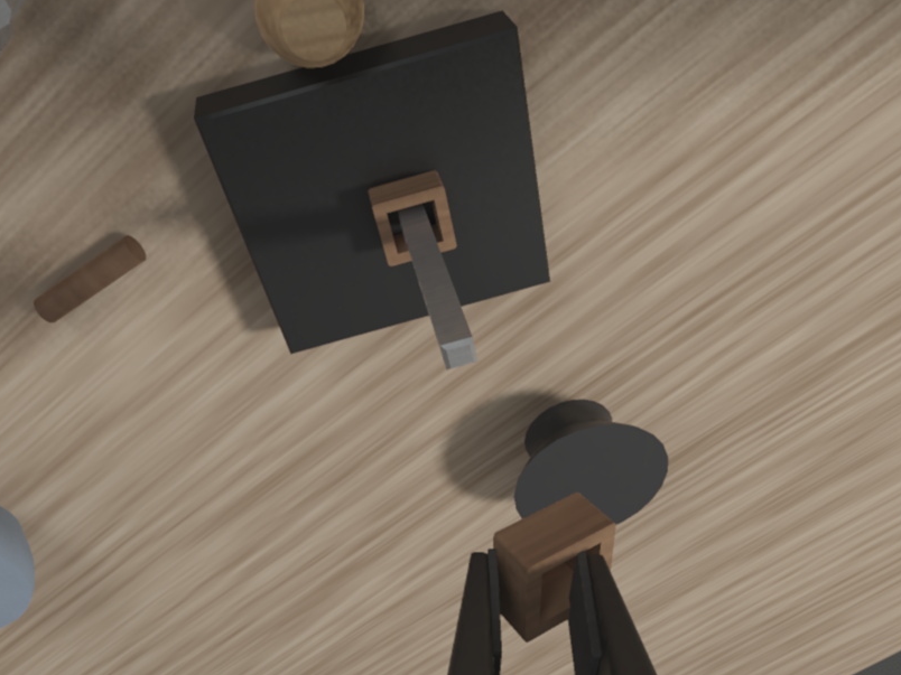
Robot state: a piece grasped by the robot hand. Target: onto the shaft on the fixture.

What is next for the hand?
Swing the piece's back end 22 degrees left, pivoting on its leading end. Turn it 11 degrees counterclockwise, as seen from its back end. Shift the piece 14.3 mm towards the camera. Then slide it straight on.

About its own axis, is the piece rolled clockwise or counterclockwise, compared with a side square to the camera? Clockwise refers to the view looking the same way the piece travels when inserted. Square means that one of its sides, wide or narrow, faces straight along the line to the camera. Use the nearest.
clockwise

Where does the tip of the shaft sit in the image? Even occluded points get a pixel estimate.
[460, 356]

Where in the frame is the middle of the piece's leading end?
[534, 549]

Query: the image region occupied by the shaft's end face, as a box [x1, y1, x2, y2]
[446, 344, 473, 368]

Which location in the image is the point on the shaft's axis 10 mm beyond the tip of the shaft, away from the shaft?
[471, 387]

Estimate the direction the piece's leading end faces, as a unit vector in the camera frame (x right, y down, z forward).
[-0.51, -0.45, 0.73]

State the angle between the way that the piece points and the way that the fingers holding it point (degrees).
34 degrees

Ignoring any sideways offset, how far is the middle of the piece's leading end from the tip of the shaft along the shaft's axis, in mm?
40.1 mm

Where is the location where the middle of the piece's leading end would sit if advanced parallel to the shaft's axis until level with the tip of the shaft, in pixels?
[482, 402]

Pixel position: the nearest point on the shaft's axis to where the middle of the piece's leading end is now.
[510, 502]

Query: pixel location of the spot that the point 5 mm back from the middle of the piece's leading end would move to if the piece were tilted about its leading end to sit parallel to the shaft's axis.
[543, 571]
